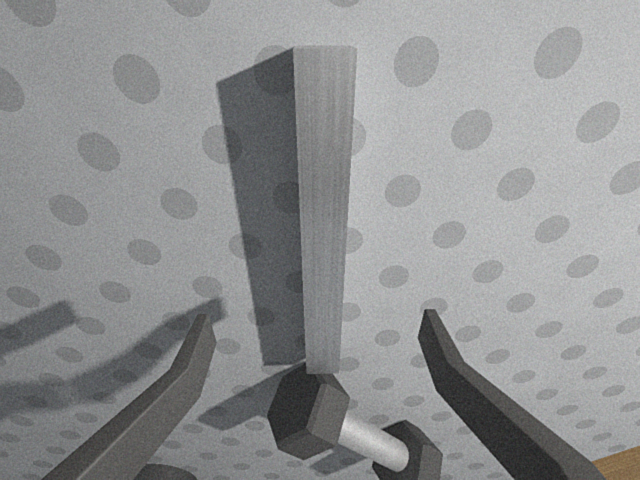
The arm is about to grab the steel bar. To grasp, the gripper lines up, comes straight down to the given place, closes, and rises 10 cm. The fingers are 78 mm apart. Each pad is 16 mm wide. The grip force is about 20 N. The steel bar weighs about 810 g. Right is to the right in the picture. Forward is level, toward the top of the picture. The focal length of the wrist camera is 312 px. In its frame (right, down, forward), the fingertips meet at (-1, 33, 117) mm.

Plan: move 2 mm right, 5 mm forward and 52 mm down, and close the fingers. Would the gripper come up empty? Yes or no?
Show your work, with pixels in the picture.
Open fingertips: (241, 240) and (395, 237)
Their height above the table: 19 mm
Way in: clear.
The fingers overlap it by 5 mm from their tips.
Width at the pads: 22 mm
Once gripped, the pads press on it head-on.
Weight: about 810 g
Center of mass: (322, 250), 12 mm horizontally from the middle of where it's gripped
The pads can hold that.
Answer: No
